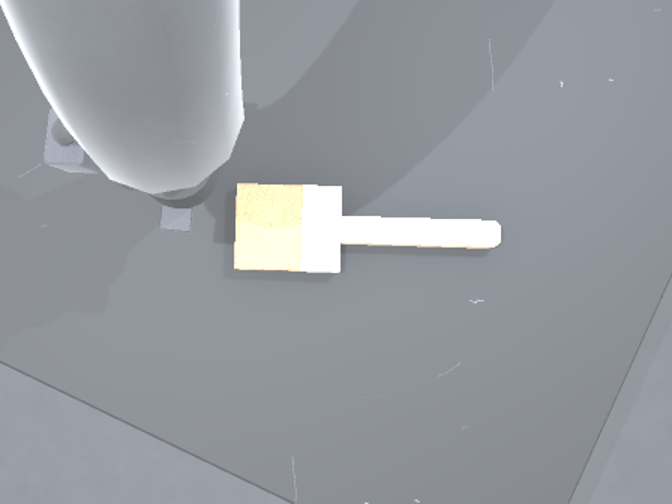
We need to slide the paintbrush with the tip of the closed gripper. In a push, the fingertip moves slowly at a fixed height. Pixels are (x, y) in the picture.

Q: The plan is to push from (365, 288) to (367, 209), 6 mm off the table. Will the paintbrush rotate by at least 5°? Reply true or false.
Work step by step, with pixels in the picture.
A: In the picture, it goes mostly up.
The center of mass is at (334, 229).
The push's line passes right of the center of mass.
Pushing up, right of the center of mass, turns it counterclockwise.
Answer: true
